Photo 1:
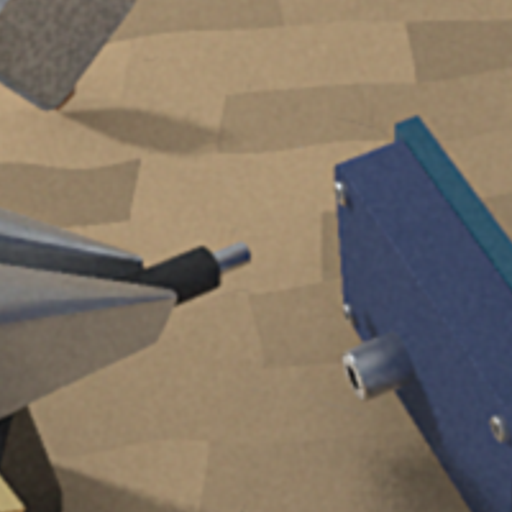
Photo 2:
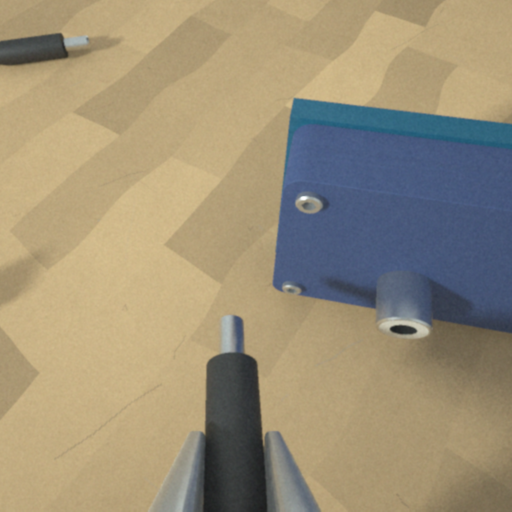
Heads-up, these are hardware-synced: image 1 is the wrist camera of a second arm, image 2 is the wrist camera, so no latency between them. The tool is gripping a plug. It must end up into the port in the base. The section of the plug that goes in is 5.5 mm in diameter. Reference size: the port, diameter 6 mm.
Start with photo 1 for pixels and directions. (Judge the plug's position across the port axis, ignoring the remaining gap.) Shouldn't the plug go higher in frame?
No
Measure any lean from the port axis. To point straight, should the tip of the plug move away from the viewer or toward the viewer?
toward
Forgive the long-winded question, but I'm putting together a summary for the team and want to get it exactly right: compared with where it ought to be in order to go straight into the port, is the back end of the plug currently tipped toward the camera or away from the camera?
Toward
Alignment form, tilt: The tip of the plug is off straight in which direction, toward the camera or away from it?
The tip is off straight by 20° away from the camera.
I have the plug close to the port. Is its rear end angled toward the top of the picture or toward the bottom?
Bottom
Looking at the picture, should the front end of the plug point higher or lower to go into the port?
lower
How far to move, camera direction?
18 mm toward the camera.
